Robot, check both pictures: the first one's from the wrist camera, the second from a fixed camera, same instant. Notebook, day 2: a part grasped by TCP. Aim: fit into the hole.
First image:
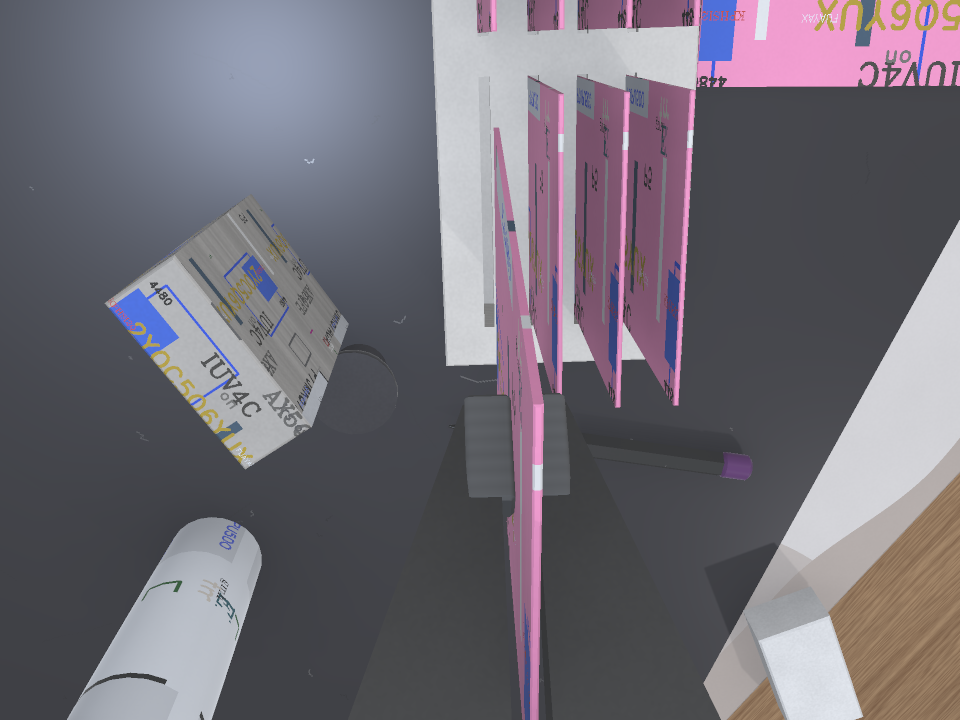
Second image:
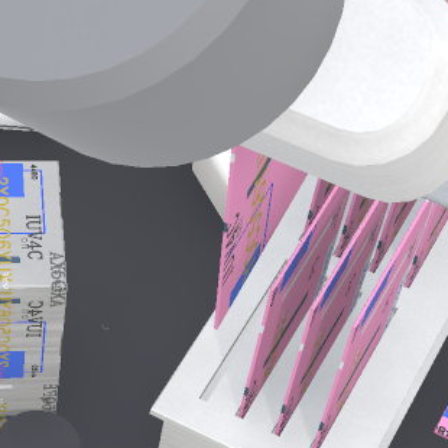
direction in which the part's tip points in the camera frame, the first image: [-0.03, -0.50, 0.87]
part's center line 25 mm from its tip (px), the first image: (504, 340)
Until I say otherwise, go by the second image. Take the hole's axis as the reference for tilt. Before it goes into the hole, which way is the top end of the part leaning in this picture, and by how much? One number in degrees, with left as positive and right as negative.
2.9°
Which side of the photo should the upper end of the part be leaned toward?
The right.
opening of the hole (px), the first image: (486, 207)
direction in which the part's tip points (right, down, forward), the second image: [0.05, 0.45, 0.89]
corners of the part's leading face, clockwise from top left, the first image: (493, 135), (499, 135), (501, 394), (497, 394)
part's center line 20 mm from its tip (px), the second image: (271, 199)
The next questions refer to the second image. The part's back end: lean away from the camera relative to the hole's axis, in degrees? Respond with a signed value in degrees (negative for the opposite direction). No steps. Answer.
-9.4
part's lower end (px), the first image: (498, 274)
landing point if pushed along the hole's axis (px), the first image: (489, 230)
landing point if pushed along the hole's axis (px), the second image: (241, 341)
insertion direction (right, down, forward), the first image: [-0.03, -0.34, 0.94]
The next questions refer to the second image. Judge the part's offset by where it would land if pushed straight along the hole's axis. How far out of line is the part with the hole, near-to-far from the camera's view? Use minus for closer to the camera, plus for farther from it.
-5.1 mm
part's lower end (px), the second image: (264, 245)
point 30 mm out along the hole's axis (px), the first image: (492, 236)
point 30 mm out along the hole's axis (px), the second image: (265, 255)
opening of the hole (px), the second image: (247, 328)
